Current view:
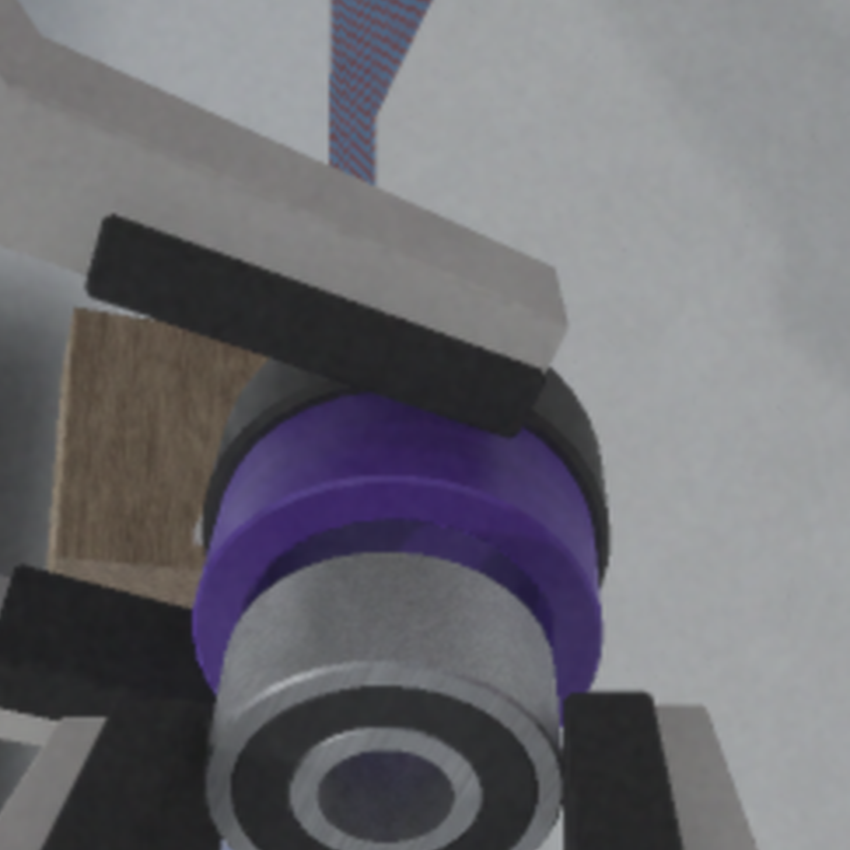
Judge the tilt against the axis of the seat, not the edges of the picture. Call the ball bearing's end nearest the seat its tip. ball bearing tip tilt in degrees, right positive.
-1.8
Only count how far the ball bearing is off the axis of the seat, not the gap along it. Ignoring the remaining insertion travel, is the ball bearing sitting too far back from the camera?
No.
